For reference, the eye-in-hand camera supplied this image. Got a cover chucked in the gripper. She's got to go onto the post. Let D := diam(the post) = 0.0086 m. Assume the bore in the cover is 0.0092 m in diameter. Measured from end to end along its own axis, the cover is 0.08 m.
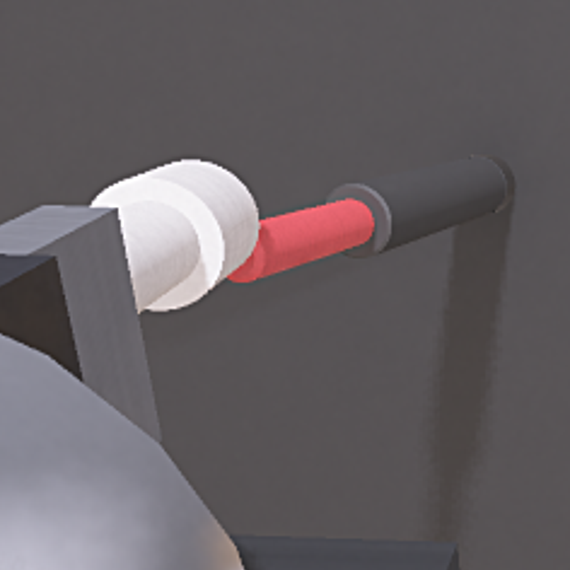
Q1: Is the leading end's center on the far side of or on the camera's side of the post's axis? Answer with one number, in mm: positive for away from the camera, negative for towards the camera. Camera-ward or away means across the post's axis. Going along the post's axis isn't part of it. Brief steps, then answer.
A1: Leading end at (197, 219), post at (234, 256)
Gap along the axis ≈ 3.0 mm
Pushed straight on, it lands at (209, 217)
Its miss has a component of 11.5 px away from the camera
Scale that way ≈ 5.91 px/mm
Offset = 11.5 / 5.91 = 1.9 mm
So: 1.9
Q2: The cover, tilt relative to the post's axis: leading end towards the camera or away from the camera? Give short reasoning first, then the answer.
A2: If it were straight, the cover would be seen about 34° from end-on
It's seen about 19° from end-on
Its tail end leans 34 - 19 = 15° towards the camera, so its leading end points away from the camera
So: Away
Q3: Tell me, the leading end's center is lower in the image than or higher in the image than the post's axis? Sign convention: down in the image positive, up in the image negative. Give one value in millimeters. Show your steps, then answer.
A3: Leading end at (197, 219), post at (234, 256)
Gap along the axis ≈ 3.0 mm
Pushed straight on, it lands at (209, 217)
Its miss has a component of 44.2 px up in the image
Scale that way ≈ 6.8 px/mm
Offset = 44.2 / 6.8 = 6.5 mm
So: -6.5
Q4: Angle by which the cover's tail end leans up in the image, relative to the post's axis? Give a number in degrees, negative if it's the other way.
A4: -6
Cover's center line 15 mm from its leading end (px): (165, 238)
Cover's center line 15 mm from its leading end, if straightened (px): (132, 234)
